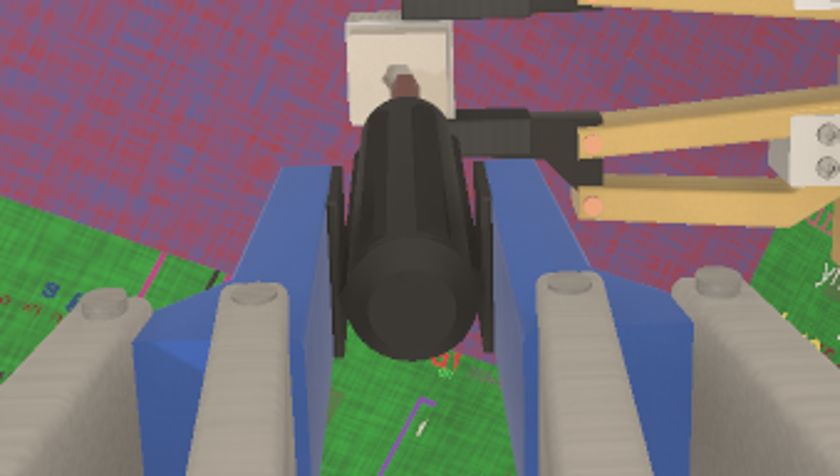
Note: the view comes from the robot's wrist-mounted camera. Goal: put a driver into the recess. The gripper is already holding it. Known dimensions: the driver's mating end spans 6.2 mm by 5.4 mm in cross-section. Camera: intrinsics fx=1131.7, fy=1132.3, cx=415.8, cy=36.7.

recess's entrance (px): [398, 79]

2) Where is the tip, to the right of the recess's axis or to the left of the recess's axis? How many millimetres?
right, 1.8 mm

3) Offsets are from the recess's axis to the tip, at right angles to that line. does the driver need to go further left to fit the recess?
yes
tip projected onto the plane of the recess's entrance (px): [406, 79]
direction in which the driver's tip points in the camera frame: [-0.02, -0.22, 0.98]

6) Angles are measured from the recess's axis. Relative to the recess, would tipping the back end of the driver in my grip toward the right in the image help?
No

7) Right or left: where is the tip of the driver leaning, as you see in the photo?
left

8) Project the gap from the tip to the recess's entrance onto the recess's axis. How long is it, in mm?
Unclear when looking along the axis: about 0 to 25 mm. A side view would settle it.

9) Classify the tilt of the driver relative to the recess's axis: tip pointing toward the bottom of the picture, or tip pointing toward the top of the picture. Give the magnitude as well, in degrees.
up, 2°
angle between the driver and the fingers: 0°
